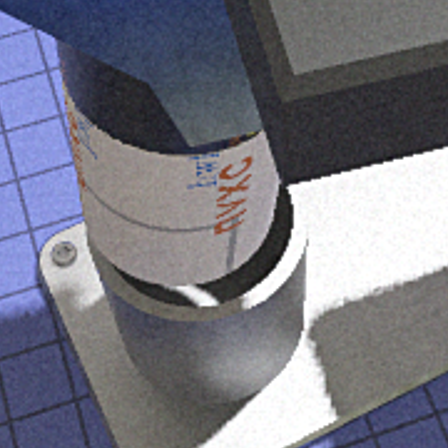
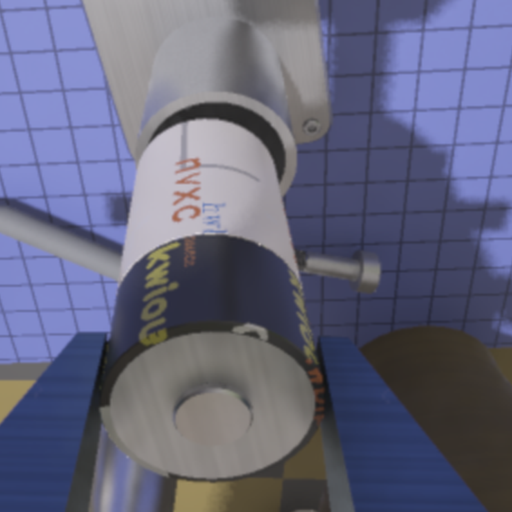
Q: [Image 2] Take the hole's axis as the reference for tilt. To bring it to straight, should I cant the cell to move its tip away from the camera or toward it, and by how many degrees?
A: Tip toward the camera, 5°
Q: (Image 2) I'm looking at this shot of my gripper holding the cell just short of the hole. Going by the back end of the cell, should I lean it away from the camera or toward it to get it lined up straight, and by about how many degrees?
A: Away from the camera, 5°
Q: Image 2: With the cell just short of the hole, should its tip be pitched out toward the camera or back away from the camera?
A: Out toward the camera
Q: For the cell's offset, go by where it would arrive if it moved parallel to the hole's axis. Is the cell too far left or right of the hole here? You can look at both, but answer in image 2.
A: left
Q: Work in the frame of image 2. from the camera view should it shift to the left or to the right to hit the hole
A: to the right
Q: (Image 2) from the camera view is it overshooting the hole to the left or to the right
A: to the left
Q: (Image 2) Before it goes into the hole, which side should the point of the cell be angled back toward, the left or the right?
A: It should be angled back toward the right.
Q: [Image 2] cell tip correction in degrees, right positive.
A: 2
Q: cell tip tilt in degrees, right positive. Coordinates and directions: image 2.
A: -2
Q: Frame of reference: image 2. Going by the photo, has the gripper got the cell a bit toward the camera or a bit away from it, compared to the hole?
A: A bit away from the camera, 2 mm.
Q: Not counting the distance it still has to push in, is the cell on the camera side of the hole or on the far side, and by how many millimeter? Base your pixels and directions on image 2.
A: On the far side, 2 mm.
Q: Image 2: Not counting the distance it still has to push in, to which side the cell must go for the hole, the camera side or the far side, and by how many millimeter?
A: To the camera side, 2 mm.
